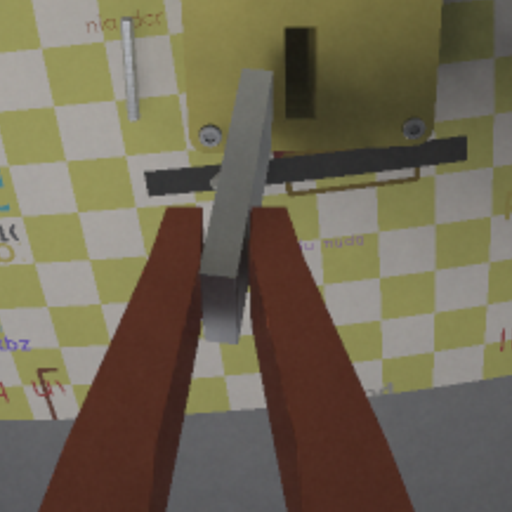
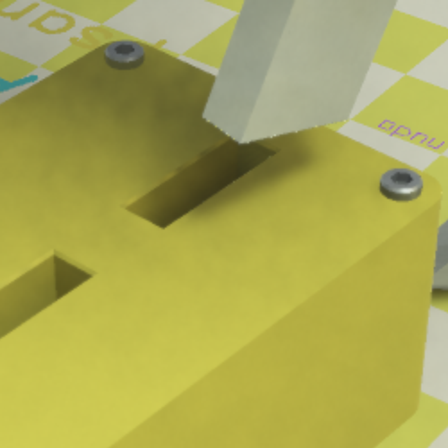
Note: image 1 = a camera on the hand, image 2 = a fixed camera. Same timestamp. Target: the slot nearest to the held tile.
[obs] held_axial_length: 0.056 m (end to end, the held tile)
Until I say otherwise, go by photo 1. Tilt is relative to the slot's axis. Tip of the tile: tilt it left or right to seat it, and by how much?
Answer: Left by 11°
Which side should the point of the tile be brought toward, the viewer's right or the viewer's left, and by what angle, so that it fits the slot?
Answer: The viewer's left, 11°
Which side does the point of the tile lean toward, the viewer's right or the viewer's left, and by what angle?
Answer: The viewer's right, 11°
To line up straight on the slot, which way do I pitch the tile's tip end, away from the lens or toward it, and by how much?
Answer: Away from the lens, 17°
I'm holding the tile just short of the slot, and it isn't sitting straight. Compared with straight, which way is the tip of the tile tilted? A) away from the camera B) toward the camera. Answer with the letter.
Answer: B
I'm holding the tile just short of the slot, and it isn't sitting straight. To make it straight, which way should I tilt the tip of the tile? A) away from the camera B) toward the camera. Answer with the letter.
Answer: A
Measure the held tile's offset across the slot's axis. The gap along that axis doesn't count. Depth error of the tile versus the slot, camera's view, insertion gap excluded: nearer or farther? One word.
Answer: farther
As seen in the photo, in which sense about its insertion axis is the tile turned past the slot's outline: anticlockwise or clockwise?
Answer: clockwise
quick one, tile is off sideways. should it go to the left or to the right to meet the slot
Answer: to the right
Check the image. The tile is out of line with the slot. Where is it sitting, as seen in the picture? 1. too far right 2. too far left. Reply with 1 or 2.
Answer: 2
